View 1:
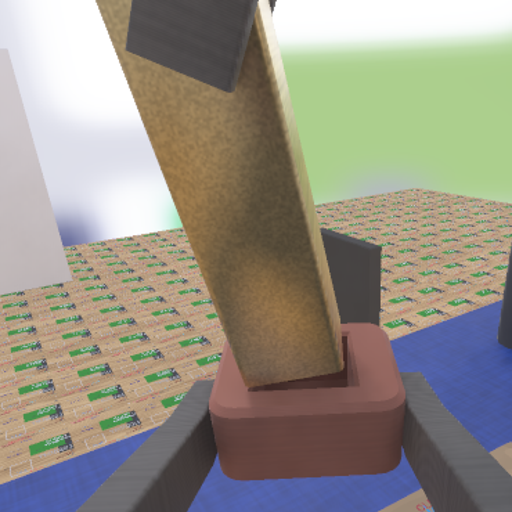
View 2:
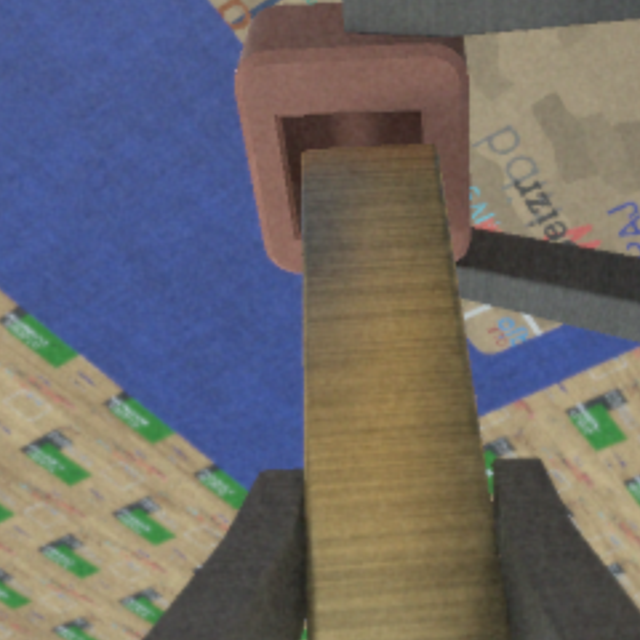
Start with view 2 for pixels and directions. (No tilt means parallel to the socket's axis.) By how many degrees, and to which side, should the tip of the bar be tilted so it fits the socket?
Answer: 4° to the right
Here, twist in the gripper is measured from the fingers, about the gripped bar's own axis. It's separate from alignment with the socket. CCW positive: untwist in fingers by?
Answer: +2°
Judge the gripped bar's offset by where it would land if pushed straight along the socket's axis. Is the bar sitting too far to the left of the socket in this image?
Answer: No
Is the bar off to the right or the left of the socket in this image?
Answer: The right
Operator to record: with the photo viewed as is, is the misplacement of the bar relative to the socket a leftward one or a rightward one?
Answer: Rightward
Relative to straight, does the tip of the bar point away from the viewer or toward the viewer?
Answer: toward
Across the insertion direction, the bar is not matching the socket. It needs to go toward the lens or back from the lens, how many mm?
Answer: Toward the lens, 1.9 mm.
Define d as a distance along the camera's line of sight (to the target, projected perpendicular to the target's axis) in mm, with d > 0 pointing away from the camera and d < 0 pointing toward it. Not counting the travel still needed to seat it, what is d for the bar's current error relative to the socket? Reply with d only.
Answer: 1.9
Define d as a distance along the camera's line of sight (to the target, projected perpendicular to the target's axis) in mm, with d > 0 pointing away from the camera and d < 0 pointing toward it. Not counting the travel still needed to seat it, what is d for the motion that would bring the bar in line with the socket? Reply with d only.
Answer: -1.9
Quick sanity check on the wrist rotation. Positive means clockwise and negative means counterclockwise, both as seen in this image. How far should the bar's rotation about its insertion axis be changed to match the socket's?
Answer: -2°
